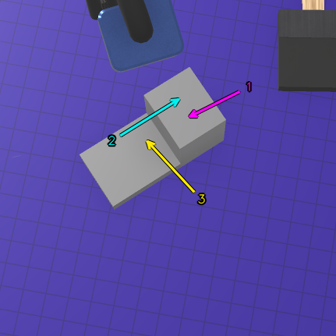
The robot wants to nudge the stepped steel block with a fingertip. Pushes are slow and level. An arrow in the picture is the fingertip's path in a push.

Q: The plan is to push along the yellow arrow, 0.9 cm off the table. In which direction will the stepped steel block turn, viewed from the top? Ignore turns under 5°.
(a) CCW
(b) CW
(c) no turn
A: b
